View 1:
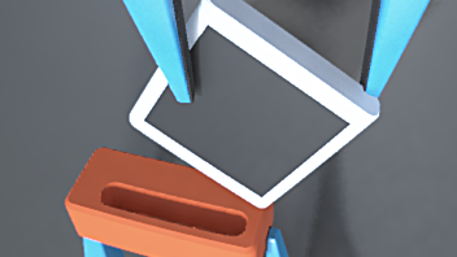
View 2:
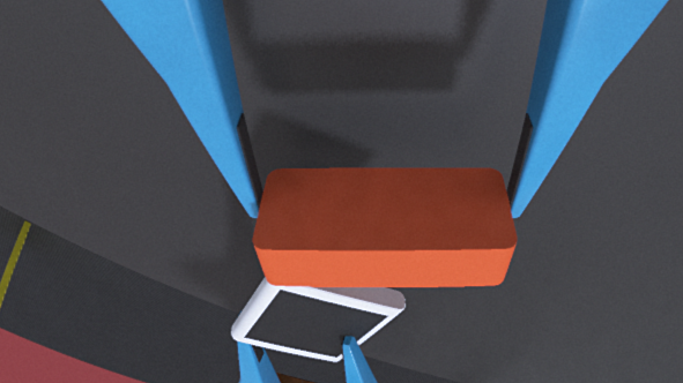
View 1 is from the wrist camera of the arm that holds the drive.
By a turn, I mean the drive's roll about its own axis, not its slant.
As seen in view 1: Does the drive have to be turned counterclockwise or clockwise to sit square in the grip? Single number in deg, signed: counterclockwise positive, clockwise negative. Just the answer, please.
19
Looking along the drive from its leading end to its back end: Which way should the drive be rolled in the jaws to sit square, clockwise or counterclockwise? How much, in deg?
19° clockwise
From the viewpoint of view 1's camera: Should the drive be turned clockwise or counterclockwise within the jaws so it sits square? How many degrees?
19° counterclockwise
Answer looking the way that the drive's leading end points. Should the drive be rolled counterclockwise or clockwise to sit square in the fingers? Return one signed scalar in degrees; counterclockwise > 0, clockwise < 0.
19
